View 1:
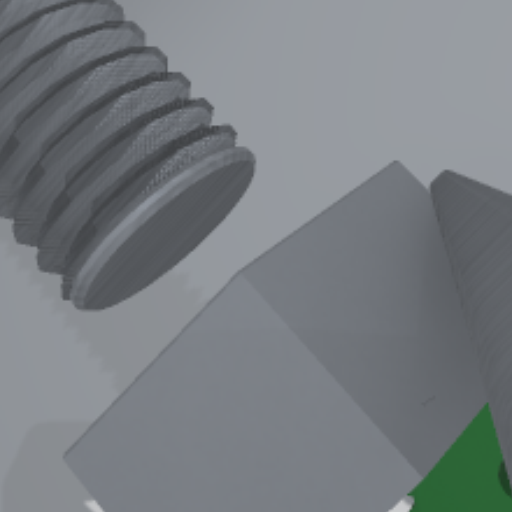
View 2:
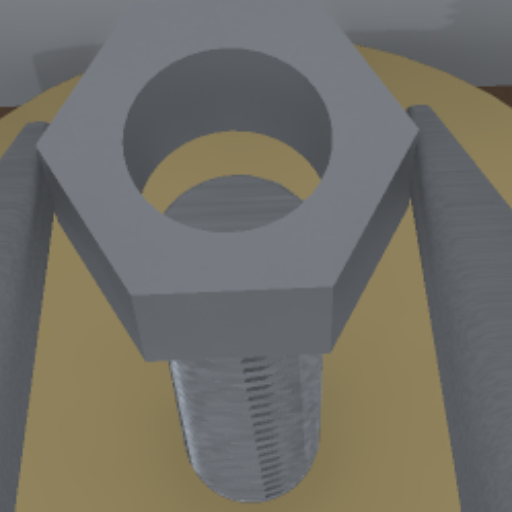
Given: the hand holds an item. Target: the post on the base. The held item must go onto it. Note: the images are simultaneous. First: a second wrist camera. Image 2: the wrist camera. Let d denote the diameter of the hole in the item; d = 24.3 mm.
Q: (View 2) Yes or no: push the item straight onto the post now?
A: Yes. It's lined up and straight, so guide it straight on.
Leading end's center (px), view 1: (243, 316)
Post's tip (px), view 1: (173, 235)
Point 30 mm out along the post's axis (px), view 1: (377, 468)
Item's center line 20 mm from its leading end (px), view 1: (383, 476)
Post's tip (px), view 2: (236, 250)
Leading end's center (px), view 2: (233, 214)
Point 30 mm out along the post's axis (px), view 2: (227, 143)
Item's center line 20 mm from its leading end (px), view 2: (227, 138)
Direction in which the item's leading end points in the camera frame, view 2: [0.01, 0.51, 0.86]
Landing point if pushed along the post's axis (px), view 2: (236, 250)
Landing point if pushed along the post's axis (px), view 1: (173, 236)
